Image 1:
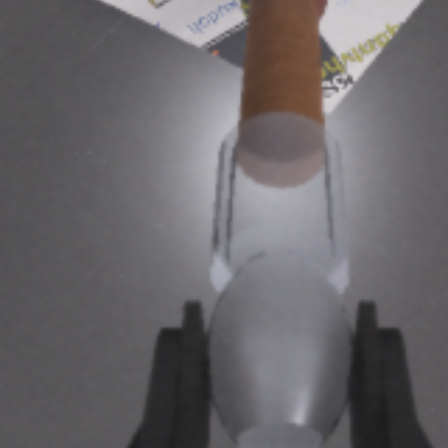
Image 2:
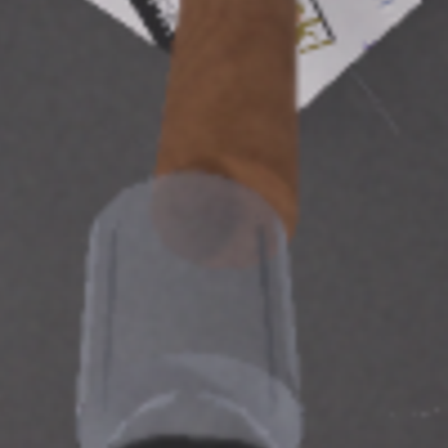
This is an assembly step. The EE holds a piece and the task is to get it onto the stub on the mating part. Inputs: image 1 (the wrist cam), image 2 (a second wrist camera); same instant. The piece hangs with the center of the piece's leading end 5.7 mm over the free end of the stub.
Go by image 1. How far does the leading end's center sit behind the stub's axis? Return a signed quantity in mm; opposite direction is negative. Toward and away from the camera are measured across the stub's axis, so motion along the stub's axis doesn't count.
-3.2
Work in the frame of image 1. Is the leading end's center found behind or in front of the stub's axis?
in front
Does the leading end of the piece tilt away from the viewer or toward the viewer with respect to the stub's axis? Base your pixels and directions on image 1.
toward
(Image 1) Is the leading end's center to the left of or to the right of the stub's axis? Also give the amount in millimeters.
left, 0.1 mm
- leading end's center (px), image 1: (280, 159)
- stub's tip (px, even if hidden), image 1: (281, 153)
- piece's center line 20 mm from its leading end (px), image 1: (280, 254)
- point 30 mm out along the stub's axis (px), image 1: (278, 285)
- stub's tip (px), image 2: (223, 215)
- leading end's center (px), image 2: (188, 248)
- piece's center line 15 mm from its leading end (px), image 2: (189, 359)
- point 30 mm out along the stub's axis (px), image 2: (207, 442)
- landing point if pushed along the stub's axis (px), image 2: (191, 211)
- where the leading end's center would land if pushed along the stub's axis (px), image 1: (280, 137)
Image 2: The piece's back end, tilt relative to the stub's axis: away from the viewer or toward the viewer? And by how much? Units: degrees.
toward, 0.4°
